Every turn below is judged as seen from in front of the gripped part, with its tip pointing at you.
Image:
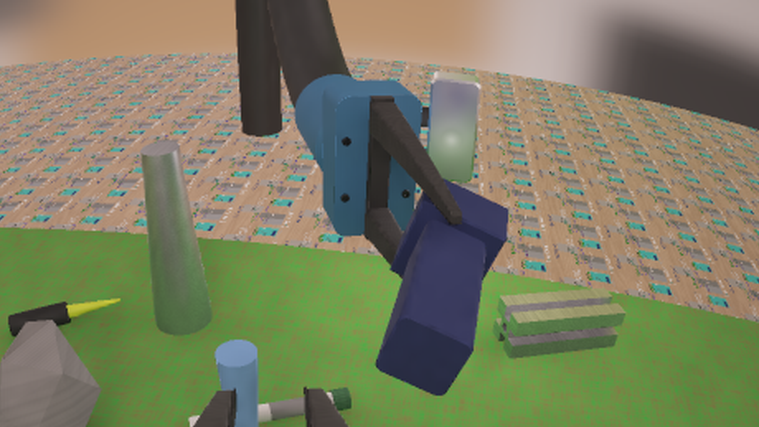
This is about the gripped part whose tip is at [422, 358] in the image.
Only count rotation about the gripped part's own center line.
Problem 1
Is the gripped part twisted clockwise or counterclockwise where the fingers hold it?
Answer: Clockwise

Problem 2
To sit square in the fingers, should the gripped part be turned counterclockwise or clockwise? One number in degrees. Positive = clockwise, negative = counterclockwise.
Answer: -17
